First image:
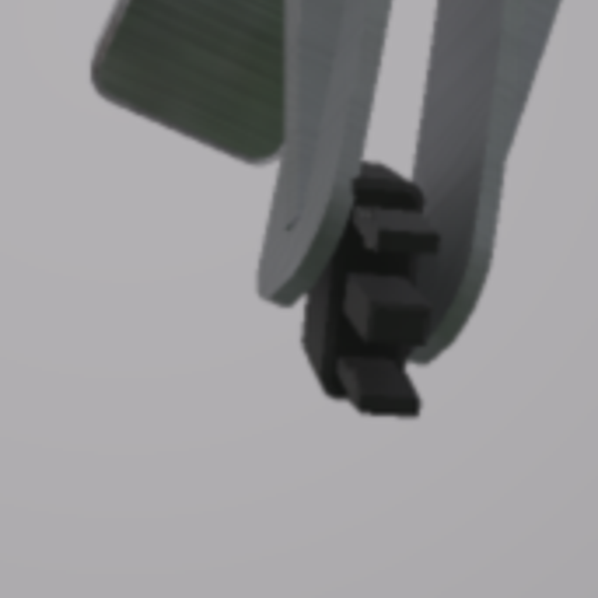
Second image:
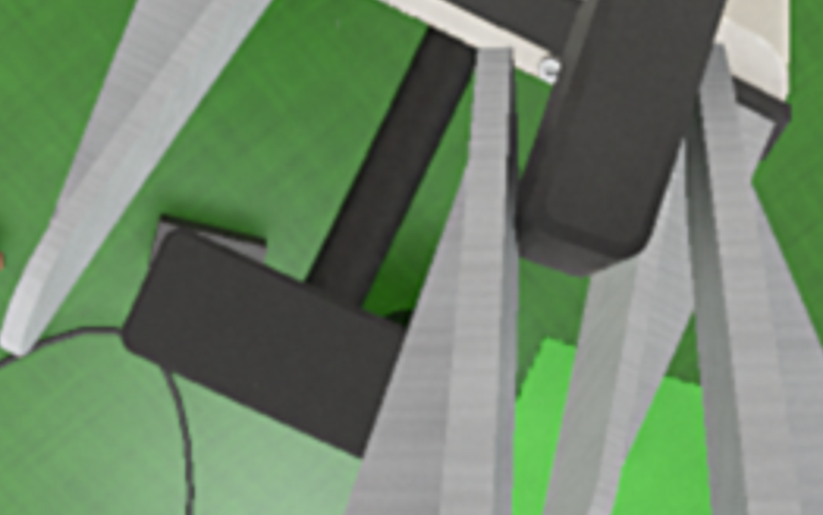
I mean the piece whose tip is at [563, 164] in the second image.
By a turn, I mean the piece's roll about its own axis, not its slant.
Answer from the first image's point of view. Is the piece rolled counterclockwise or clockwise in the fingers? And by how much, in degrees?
counterclockwise, 20 deg
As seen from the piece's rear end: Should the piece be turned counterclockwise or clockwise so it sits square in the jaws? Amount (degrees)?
counterclockwise, 20 deg
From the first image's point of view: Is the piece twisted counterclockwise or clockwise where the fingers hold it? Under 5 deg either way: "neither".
counterclockwise
